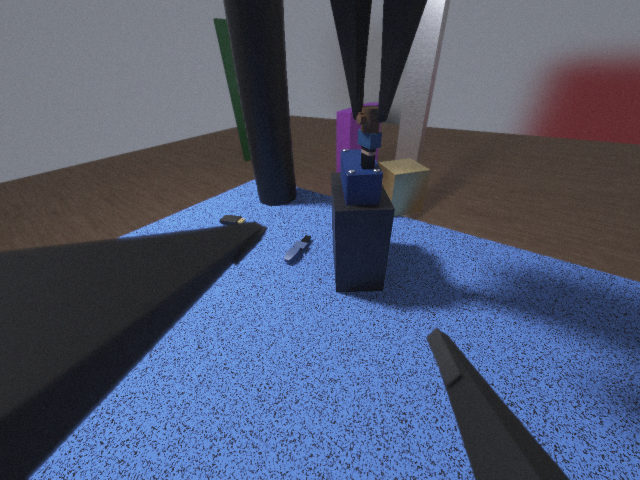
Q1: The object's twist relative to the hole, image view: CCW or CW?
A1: CCW
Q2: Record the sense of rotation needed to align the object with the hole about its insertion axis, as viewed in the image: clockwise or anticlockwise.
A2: clockwise
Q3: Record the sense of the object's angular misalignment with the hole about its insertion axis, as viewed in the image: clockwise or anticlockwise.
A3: anticlockwise
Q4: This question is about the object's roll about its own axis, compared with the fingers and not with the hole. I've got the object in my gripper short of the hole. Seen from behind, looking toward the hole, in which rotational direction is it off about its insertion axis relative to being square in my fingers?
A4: Clockwise
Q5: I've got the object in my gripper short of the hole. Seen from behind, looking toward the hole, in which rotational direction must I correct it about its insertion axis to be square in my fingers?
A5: Counter-clockwise
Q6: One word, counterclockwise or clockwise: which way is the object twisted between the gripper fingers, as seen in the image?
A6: clockwise
